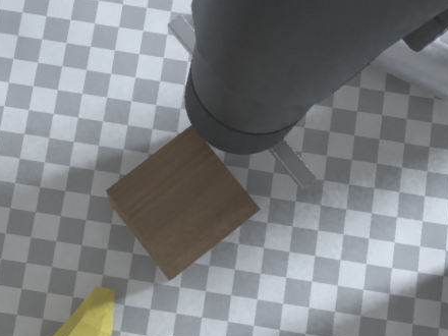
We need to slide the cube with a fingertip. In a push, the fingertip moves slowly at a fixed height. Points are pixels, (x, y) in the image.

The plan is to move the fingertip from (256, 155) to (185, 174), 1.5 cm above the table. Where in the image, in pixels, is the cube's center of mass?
(180, 206)

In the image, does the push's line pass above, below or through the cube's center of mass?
Above it

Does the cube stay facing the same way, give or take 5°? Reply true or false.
false
